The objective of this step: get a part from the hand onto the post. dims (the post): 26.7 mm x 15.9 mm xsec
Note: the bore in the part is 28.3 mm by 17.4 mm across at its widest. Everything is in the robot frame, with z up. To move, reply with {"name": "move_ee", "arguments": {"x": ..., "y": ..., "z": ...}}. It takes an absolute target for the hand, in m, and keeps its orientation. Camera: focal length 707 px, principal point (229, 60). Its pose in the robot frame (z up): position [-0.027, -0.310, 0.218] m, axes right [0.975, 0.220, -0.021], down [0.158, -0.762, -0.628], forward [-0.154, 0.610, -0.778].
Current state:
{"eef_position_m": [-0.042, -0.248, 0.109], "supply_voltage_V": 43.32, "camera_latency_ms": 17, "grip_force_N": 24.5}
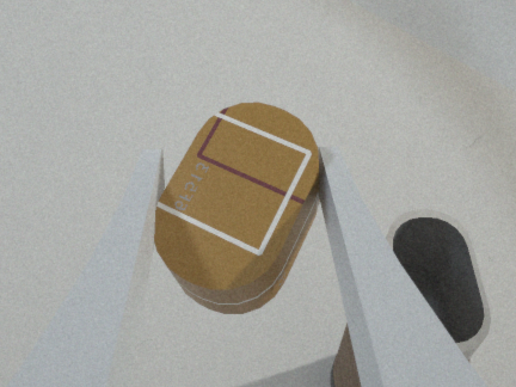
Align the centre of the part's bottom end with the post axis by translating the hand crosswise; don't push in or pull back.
{"name": "move_ee", "arguments": {"x": -0.007, "y": -0.247, "z": 0.109}}
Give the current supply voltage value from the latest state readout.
43.32 V
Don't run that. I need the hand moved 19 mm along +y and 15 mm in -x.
{"name": "move_ee", "arguments": {"x": -0.057, "y": -0.229, "z": 0.109}}
